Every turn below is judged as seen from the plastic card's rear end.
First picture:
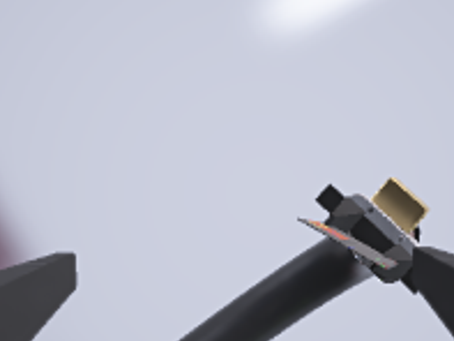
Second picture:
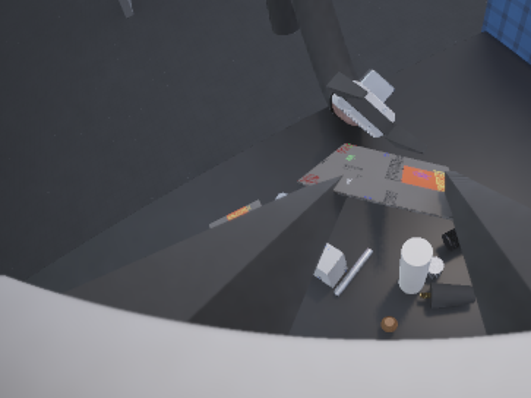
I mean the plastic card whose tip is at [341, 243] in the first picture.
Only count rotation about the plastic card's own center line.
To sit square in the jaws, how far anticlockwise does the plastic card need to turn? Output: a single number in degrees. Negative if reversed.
+14
